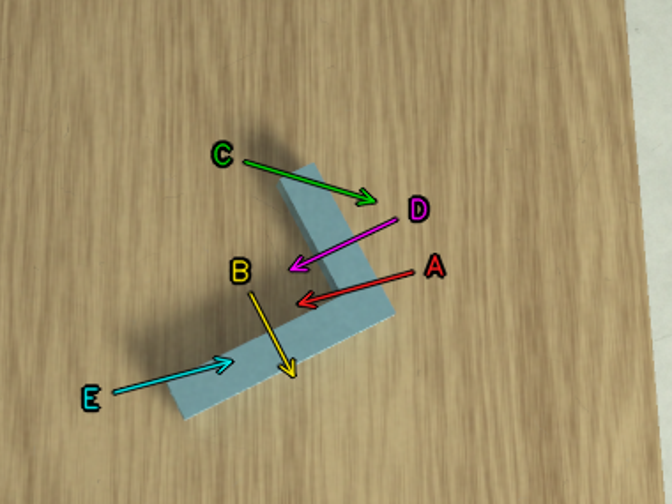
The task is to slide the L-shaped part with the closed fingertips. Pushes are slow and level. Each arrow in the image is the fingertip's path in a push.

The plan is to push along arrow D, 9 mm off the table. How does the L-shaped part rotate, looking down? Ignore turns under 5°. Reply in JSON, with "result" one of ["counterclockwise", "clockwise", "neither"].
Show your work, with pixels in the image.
The push goes from (395, 219) to (291, 269).
In the image, it goes mostly left.
The center of mass is at (297, 305).
The push's line passes above the center of mass.
Pushing left, above the center of mass, turns it counterclockwise.
Answer: {"result": "counterclockwise"}
